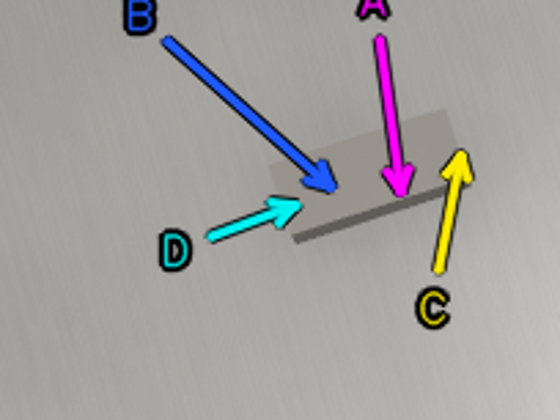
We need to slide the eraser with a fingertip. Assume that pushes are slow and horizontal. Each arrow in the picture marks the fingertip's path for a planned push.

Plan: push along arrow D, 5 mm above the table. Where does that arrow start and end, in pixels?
From [211, 236] to [295, 205]

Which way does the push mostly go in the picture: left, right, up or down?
right

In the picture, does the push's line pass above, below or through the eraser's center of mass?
Through it

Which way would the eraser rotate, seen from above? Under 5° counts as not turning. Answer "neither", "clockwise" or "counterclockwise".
neither
